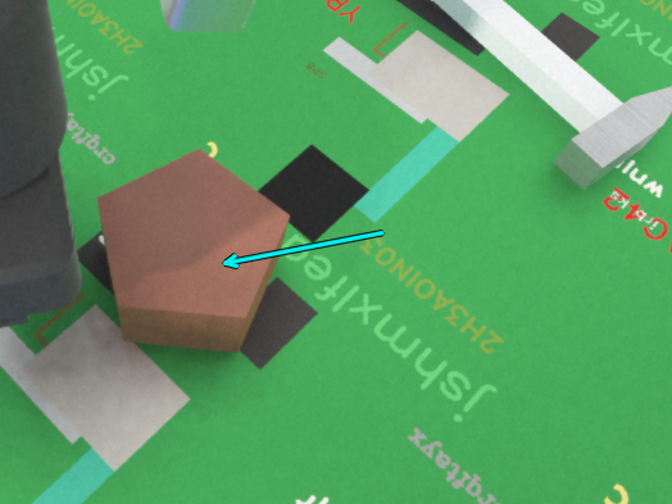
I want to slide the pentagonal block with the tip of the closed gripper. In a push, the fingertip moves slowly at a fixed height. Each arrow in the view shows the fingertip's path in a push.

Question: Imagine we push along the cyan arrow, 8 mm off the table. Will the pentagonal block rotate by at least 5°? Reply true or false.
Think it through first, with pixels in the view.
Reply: The push goes from (381, 232) to (225, 263).
In the view, it goes mostly left.
The center of mass is at (189, 255). Projected to the push's height, it's at (188, 267).
The push's line passes through the center of mass.
Pushing left, through the center of mass, slides it with almost no turn.
Answer: false
